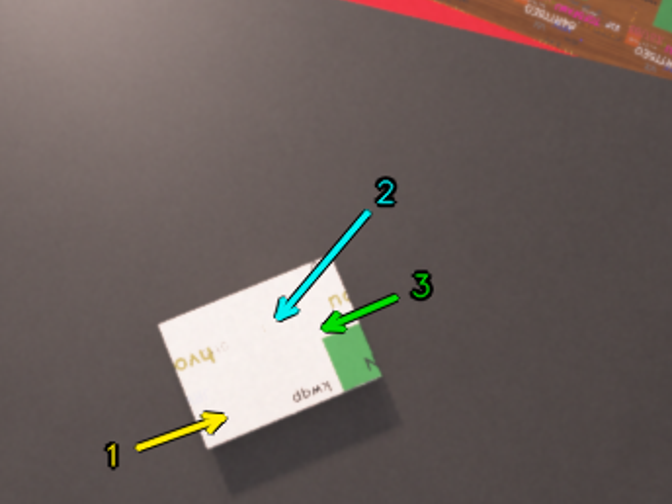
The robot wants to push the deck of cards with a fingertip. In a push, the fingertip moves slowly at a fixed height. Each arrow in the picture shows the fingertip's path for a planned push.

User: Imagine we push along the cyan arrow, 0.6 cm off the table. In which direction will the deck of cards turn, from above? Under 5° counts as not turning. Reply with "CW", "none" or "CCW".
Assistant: CCW
